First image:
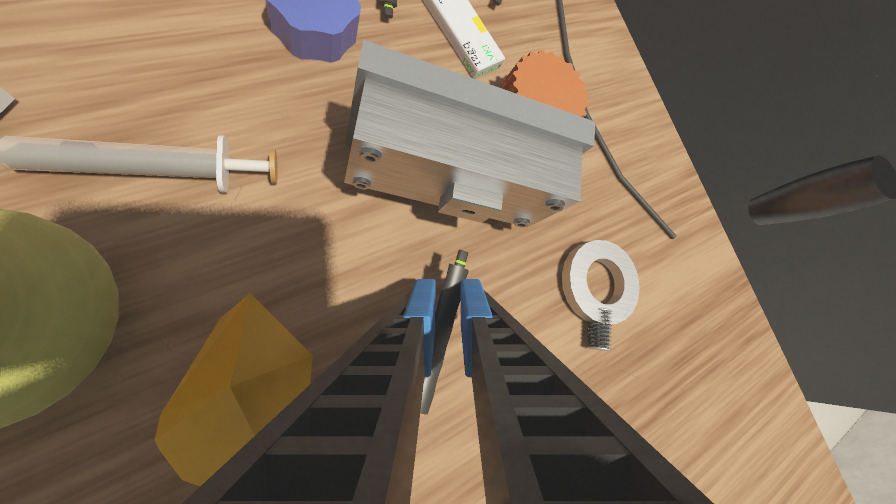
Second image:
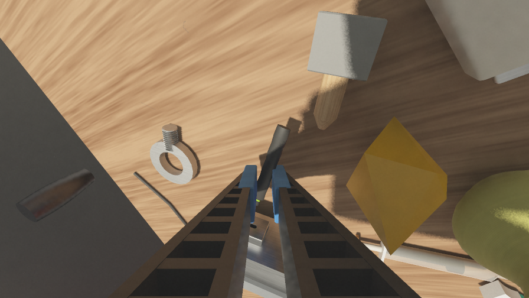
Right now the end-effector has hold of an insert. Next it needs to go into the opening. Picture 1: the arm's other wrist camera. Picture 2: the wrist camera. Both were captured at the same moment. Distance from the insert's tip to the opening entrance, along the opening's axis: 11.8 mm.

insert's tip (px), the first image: (463, 251)
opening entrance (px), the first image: (468, 211)
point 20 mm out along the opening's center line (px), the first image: (461, 270)
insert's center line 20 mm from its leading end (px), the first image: (447, 308)
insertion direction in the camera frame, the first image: [0.12, -0.96, 0.24]
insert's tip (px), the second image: (255, 204)
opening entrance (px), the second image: (253, 225)
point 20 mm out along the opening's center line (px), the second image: (256, 202)
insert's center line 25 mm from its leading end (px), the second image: (267, 172)
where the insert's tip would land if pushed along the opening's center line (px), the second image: (253, 217)
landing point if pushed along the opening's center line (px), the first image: (467, 218)

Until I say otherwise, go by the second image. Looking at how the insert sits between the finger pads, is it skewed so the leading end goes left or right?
left

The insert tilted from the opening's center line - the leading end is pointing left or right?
left

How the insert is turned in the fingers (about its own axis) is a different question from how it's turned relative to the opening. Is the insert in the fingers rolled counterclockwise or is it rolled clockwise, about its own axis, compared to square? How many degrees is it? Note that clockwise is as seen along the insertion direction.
Hard to tell from this view: somewhere between 35 degrees clockwise and 11 degrees counterclockwise. A closer look or another angle would help.

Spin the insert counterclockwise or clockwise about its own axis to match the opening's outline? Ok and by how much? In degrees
Hard to tell from this view: somewhere between 4 degrees clockwise and 42 degrees counterclockwise. I'd look again from closer, or from another side.

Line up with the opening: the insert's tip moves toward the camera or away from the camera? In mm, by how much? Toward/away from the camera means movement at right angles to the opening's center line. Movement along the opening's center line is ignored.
toward, 6.7 mm

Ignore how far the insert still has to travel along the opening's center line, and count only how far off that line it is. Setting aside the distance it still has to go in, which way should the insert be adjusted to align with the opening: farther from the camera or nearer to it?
Nearer

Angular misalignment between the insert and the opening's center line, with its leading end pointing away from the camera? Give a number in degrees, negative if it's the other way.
-2

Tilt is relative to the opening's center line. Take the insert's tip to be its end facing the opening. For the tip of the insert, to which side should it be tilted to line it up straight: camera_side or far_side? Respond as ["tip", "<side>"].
["tip", "far_side"]
